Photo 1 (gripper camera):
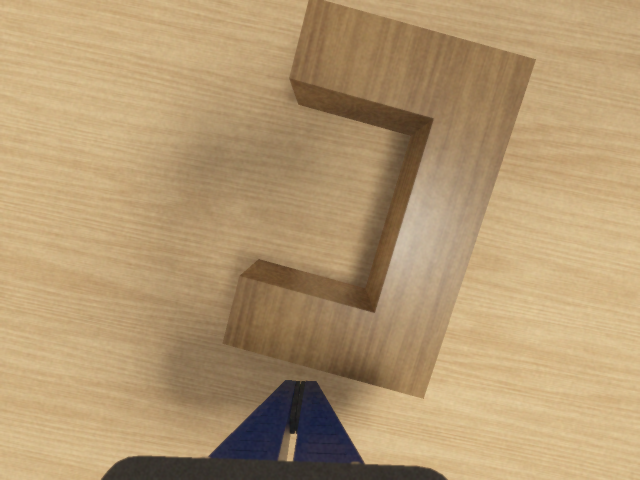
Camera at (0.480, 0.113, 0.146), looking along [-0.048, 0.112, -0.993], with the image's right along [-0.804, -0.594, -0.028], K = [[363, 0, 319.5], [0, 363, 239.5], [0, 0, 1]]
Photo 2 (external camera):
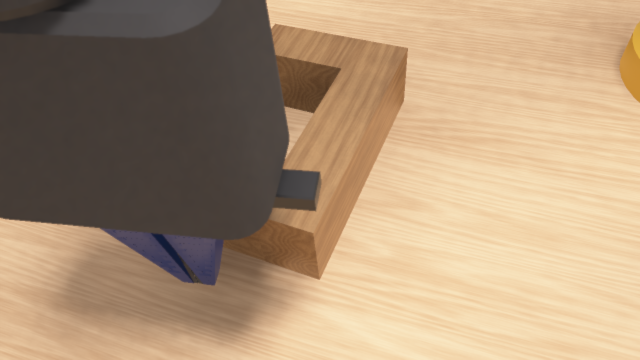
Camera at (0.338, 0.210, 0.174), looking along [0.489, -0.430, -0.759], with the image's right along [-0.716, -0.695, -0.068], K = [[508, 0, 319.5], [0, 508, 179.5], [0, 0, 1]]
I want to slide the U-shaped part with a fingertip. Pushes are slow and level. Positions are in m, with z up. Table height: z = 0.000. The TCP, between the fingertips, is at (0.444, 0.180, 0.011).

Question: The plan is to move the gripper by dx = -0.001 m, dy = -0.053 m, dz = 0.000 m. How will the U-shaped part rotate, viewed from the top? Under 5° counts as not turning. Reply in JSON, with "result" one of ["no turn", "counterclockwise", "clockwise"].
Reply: {"result": "counterclockwise"}
